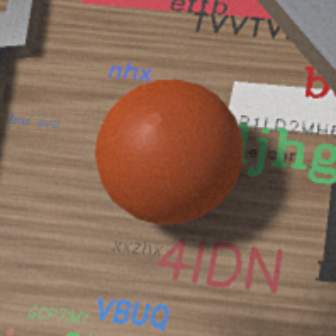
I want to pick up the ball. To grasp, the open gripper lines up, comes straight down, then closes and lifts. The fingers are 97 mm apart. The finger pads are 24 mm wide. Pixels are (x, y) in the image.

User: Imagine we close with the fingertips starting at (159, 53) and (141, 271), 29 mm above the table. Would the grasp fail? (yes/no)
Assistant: no
